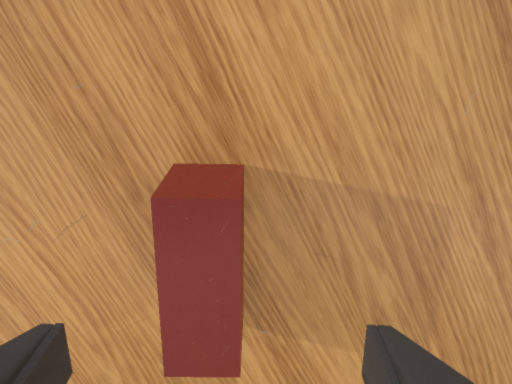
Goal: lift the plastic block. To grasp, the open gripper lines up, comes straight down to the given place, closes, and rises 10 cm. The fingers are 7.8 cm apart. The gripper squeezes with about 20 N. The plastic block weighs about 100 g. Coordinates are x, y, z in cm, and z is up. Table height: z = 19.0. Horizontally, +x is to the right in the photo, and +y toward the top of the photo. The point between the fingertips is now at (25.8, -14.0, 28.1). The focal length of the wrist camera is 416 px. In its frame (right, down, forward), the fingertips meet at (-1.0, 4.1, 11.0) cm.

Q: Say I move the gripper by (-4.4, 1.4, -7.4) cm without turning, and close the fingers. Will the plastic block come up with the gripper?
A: No.

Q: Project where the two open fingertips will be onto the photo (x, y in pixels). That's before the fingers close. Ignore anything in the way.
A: (34, 200) and (219, 201)

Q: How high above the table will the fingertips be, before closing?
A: 1.7 cm
